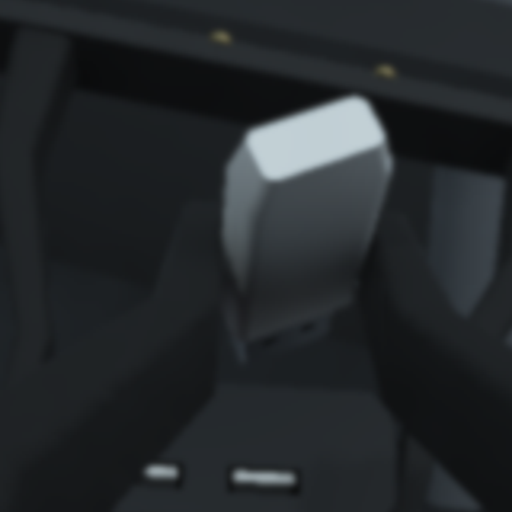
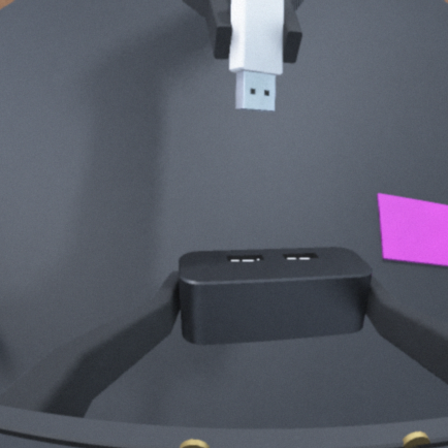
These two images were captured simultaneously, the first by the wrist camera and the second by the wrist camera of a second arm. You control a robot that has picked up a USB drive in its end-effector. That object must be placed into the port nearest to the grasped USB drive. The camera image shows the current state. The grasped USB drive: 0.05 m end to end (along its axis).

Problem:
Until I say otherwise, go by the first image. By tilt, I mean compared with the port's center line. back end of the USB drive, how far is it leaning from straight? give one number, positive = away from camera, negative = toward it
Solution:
-6°

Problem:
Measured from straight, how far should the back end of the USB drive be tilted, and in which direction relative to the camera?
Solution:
6°, away from the camera

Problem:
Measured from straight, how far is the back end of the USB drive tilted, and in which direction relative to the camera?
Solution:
6°, toward the camera

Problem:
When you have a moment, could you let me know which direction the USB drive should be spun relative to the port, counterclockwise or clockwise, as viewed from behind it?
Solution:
Clockwise

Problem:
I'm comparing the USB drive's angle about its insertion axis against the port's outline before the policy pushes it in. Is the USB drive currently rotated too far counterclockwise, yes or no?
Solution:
Yes.

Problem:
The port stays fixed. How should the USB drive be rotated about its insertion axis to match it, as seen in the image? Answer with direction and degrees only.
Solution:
clockwise 25 degrees

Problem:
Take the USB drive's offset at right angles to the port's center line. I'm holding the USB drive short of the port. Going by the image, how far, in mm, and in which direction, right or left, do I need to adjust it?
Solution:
1.6 mm, right

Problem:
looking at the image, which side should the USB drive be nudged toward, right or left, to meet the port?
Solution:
right

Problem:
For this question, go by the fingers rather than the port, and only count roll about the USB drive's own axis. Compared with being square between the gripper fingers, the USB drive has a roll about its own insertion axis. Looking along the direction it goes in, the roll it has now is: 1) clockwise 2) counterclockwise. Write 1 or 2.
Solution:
2
